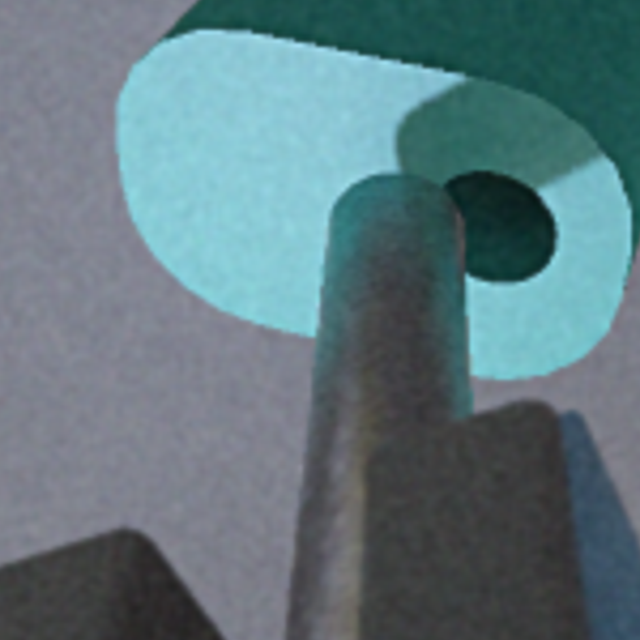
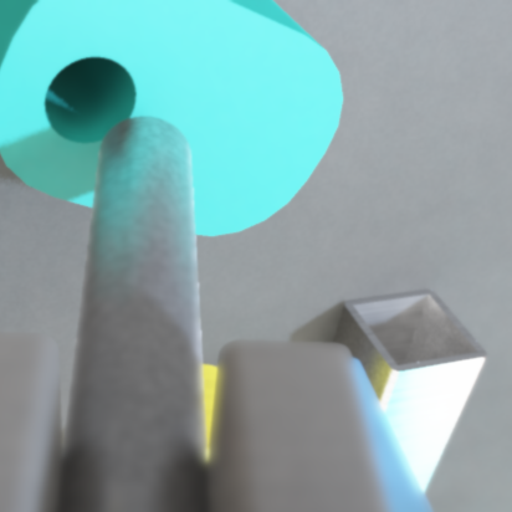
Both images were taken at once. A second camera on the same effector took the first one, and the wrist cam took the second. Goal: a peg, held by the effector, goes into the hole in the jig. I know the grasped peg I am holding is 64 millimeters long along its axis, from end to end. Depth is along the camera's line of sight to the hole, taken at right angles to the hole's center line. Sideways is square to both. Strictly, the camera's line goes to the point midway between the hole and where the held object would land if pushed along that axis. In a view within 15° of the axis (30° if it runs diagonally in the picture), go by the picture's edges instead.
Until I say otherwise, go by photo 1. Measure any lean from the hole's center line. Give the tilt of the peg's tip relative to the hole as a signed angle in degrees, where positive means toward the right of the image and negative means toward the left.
-14.4°
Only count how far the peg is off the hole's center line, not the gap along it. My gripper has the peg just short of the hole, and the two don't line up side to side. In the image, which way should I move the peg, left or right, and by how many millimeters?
Right, 6 mm
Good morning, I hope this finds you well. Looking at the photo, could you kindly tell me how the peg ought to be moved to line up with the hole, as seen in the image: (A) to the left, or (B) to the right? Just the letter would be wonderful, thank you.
B
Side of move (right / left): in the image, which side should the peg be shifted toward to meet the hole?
Right
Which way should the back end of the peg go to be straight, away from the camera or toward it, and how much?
Away from the camera, 11.4 degrees.
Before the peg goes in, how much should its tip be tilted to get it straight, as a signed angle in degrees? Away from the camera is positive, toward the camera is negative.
-11.4°
